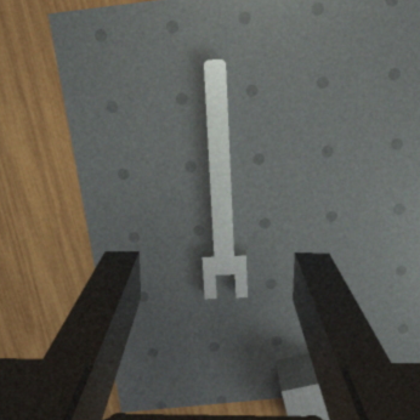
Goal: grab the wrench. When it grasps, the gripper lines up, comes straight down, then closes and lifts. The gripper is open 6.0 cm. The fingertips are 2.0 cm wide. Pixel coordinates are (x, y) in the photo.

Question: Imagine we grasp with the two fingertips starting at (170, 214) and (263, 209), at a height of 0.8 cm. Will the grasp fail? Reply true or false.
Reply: true
